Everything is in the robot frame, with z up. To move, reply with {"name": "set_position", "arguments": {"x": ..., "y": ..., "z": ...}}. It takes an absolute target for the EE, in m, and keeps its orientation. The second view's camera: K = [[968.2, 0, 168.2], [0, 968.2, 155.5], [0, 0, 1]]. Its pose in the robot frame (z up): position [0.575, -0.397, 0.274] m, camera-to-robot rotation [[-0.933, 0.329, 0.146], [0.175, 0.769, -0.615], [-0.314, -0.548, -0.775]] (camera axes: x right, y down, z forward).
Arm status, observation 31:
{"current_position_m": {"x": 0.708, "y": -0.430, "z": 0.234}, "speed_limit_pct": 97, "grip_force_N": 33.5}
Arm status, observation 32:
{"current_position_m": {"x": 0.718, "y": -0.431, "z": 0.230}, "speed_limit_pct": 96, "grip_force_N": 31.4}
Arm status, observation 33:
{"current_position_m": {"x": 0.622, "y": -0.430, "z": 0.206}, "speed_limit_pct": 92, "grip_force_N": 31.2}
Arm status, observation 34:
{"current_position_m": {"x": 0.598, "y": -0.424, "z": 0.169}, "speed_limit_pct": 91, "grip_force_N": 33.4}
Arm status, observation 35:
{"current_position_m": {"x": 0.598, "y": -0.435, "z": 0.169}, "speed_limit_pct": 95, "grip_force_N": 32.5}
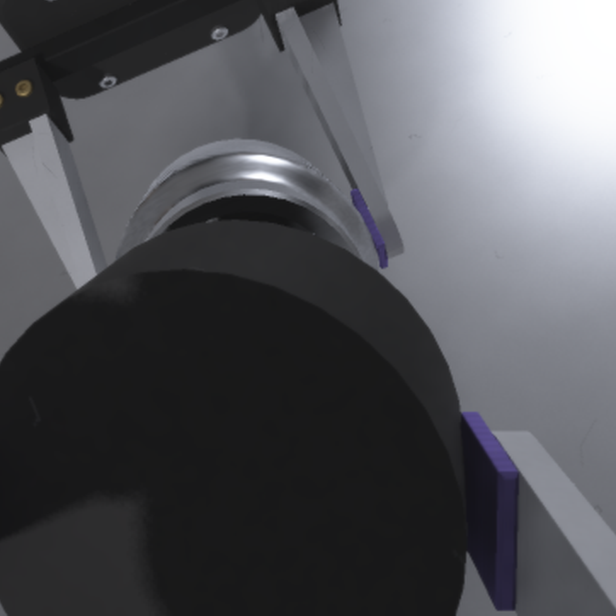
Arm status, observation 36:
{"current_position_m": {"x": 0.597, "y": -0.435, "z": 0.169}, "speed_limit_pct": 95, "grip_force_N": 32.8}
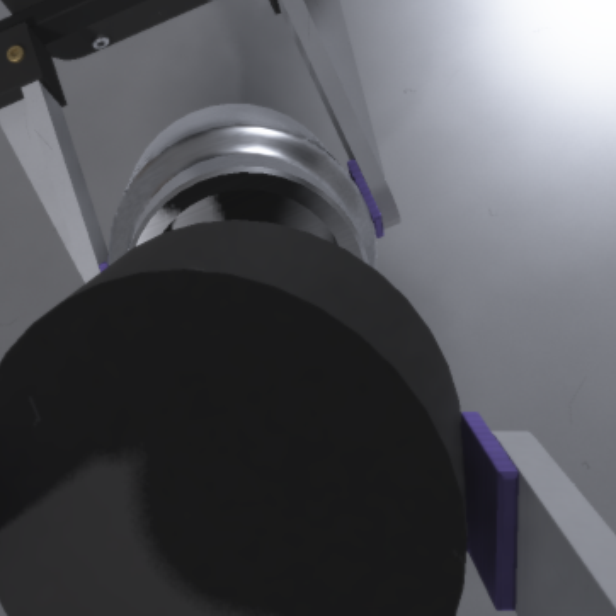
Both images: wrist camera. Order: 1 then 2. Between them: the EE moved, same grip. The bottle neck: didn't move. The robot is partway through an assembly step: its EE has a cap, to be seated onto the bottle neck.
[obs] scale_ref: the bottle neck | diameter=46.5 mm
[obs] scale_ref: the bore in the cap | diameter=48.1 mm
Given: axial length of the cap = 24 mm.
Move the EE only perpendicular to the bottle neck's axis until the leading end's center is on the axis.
{"name": "set_position", "arguments": {"x": 0.595, "y": -0.434, "z": 0.167}}

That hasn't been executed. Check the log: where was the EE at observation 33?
{"x": 0.622, "y": -0.430, "z": 0.206}
